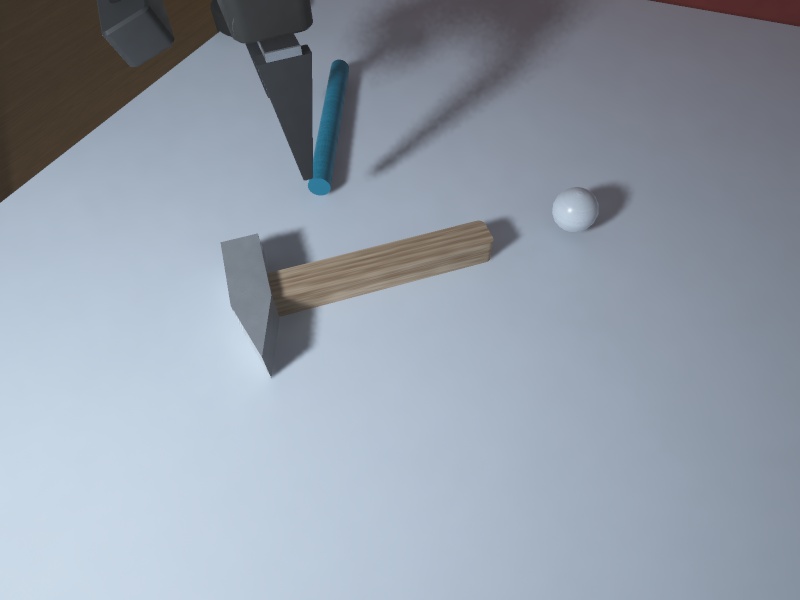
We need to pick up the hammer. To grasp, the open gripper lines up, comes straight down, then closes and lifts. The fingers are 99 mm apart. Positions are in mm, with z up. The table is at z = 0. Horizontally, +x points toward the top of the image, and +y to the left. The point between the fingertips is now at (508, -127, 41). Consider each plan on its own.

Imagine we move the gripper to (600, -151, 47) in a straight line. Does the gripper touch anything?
No

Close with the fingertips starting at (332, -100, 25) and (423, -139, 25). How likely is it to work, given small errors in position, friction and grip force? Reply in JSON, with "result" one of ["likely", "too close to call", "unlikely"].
{"result": "too close to call"}
